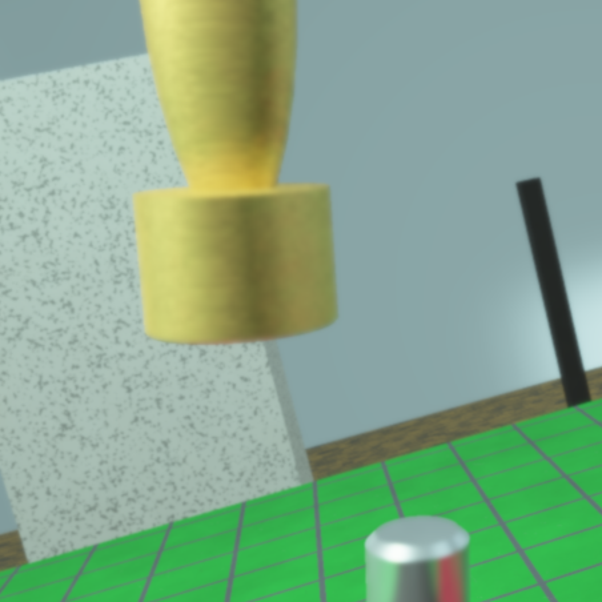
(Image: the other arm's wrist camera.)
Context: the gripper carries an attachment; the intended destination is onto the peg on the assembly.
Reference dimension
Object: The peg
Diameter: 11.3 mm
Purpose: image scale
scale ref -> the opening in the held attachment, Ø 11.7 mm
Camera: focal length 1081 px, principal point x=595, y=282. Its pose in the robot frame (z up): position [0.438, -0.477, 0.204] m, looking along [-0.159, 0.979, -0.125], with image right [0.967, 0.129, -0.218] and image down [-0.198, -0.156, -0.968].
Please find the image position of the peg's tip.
x=417, y=531
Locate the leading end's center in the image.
x=244, y=325
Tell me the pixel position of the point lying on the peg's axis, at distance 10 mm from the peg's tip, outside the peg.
x=415, y=442
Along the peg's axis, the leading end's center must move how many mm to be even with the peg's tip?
23.8 mm
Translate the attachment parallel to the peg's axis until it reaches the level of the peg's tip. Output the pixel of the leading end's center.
x=254, y=546
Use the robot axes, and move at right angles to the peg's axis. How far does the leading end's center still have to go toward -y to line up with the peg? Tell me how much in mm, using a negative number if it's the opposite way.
-6.6
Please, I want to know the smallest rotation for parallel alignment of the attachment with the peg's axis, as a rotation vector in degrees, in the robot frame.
[-1, 1, 0]
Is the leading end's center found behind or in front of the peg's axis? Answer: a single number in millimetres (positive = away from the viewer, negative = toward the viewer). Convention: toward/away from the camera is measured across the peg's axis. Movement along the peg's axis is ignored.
-0.4
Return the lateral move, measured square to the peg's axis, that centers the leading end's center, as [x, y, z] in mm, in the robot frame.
[15.4, 6.6, -3.5]
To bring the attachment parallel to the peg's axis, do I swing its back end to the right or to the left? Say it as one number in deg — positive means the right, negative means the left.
2
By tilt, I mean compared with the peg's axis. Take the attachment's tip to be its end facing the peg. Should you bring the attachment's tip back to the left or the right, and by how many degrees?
The left, 2°
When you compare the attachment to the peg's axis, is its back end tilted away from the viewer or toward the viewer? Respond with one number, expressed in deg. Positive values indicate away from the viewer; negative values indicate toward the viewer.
0
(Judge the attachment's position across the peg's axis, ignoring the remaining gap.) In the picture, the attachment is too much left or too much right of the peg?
Too much left
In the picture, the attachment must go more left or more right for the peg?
More right
